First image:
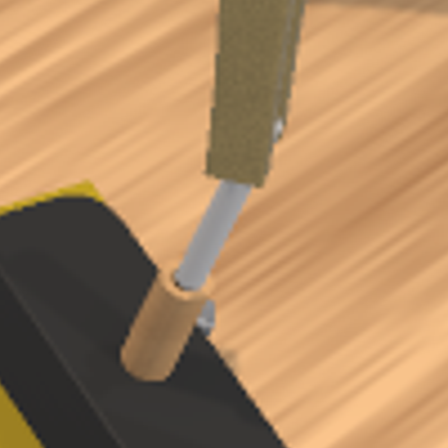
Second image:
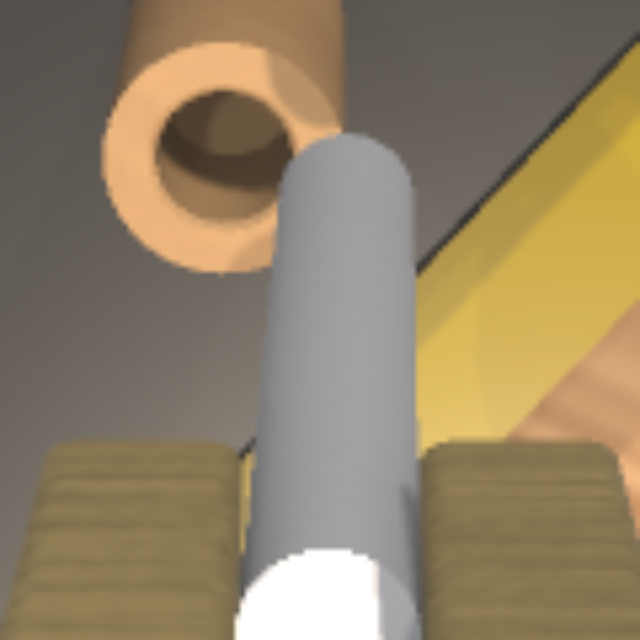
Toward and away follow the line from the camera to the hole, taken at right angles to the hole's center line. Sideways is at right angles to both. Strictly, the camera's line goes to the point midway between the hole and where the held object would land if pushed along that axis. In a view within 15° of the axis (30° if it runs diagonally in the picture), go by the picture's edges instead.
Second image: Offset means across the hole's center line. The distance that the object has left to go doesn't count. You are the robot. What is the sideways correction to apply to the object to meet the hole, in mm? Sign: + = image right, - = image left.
-5 mm
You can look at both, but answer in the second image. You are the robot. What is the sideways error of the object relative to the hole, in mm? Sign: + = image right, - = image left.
+5 mm
